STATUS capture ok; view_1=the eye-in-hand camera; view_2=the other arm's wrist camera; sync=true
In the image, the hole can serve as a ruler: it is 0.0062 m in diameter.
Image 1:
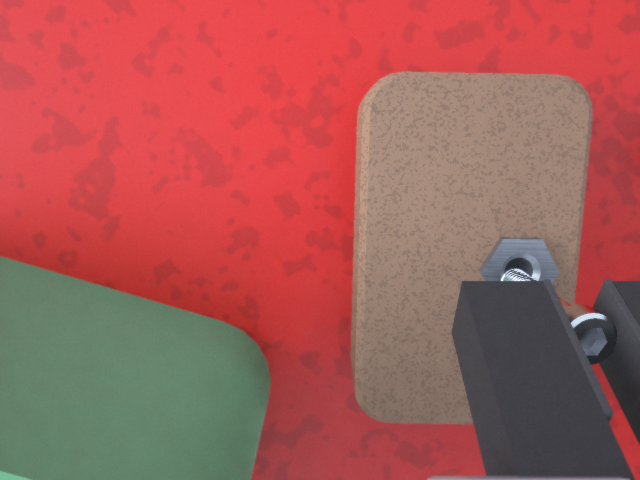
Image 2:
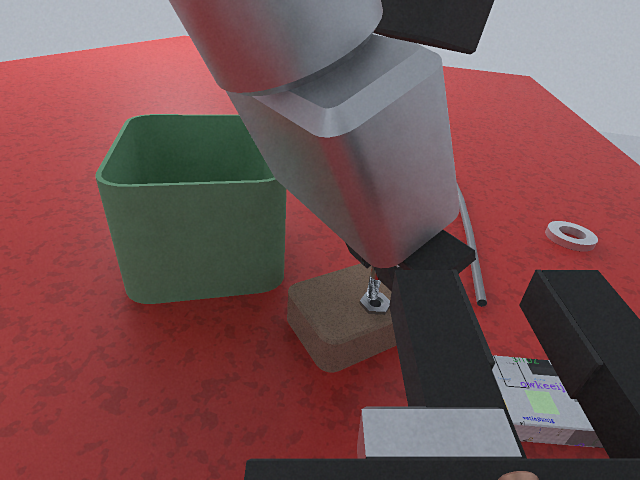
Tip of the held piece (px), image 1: (513, 281)
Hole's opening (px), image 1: (520, 272)
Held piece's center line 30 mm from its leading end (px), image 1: (590, 341)
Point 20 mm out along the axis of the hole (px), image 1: (559, 298)
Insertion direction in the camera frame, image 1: [0.00, -0.17, 0.99]
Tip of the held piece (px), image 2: (371, 296)
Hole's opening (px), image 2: (375, 301)
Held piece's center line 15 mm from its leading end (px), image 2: (375, 275)
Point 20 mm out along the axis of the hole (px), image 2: (381, 271)
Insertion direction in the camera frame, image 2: [-0.07, 0.83, 0.55]
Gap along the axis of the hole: 2.5 mm
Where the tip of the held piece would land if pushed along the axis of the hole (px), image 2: (371, 299)
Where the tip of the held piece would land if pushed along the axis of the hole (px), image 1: (509, 278)
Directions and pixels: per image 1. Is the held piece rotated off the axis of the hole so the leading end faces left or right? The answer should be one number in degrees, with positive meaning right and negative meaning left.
-4
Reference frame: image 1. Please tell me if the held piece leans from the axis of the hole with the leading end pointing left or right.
Left
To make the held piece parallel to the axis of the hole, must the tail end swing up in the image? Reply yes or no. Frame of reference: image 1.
Yes
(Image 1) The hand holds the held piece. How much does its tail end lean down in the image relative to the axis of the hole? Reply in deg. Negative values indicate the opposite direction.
4
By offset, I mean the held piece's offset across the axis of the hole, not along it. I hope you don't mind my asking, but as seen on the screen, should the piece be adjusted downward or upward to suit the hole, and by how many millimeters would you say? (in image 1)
Upward, 1.3 mm
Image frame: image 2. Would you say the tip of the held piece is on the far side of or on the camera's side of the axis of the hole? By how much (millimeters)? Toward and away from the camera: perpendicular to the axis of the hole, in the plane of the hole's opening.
Far side, 0.7 mm
